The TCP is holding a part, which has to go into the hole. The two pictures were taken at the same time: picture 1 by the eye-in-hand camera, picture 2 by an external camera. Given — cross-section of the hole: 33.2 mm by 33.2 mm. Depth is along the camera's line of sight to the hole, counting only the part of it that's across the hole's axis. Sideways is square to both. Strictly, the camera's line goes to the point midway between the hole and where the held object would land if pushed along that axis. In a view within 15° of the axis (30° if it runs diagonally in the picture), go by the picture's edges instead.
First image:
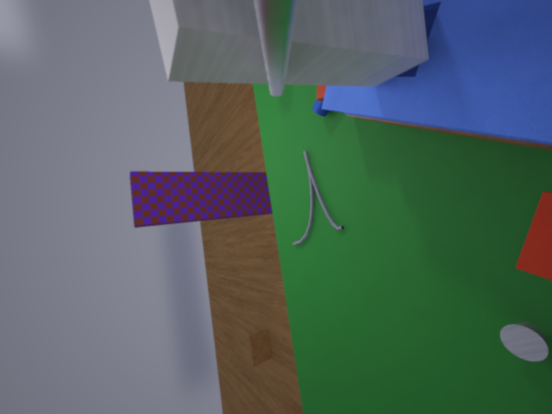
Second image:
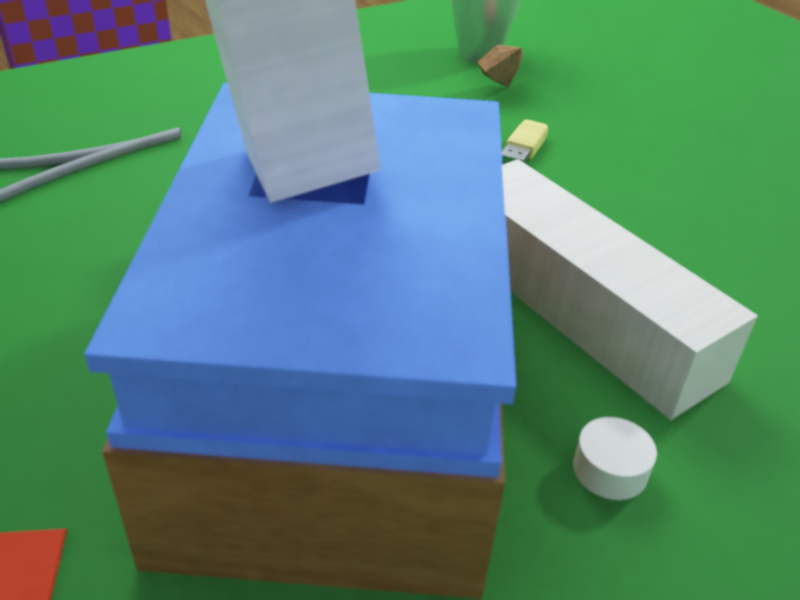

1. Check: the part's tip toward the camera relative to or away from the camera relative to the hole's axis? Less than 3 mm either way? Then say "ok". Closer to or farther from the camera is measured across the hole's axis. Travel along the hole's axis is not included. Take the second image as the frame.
ok
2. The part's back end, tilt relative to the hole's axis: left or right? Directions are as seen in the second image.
left
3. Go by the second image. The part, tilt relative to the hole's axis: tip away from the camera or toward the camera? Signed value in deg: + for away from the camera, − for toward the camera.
-1
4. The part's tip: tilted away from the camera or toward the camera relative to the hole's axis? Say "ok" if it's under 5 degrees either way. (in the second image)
ok
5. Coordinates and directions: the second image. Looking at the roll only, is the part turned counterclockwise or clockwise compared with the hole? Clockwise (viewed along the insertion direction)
counterclockwise
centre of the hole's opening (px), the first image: (398, 44)
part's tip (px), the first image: (395, 44)
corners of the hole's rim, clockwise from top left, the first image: (383, 15), (441, 1), (415, 76), (366, 77)
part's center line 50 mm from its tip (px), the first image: (328, 33)
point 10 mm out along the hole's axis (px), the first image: (388, 39)
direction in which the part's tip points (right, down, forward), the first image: [0.86, -0.22, 0.47]
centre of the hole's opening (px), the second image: (314, 170)
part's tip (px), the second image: (311, 160)
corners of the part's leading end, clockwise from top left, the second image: (245, 151), (347, 122), (381, 169), (270, 202)
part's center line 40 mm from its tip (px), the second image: (282, 28)
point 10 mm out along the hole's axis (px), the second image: (313, 140)
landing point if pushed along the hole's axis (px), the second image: (311, 170)
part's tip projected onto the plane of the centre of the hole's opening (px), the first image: (398, 46)
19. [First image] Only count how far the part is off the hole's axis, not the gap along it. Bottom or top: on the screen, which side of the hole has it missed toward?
bottom
